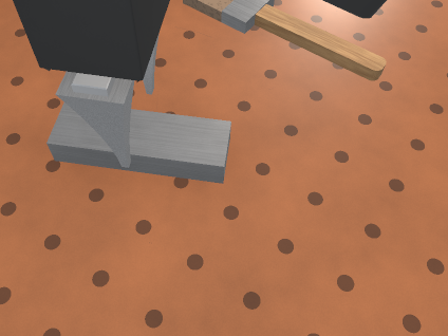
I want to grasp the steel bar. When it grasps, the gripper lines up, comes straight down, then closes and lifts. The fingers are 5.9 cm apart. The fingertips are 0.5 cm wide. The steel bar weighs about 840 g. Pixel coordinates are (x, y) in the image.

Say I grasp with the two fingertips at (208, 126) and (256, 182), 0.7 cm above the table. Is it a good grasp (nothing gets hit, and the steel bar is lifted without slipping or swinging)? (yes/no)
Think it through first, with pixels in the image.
Way in: clear.
The fingers overlap it by 1.6 cm from their tips.
They meet a corner or a slope.
That's too steep for friction to hold.
Answer: no
